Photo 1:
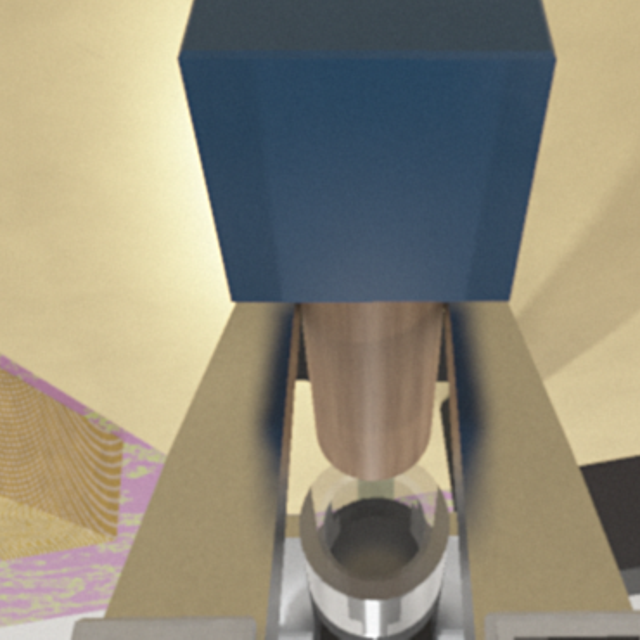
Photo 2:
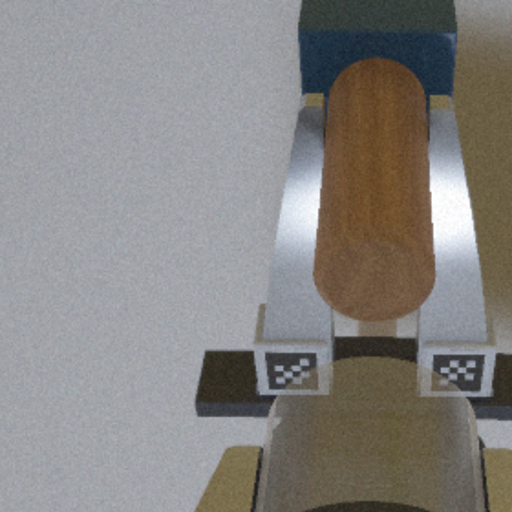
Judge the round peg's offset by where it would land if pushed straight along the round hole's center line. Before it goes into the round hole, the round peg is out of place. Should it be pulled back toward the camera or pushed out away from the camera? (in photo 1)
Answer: Pulled back
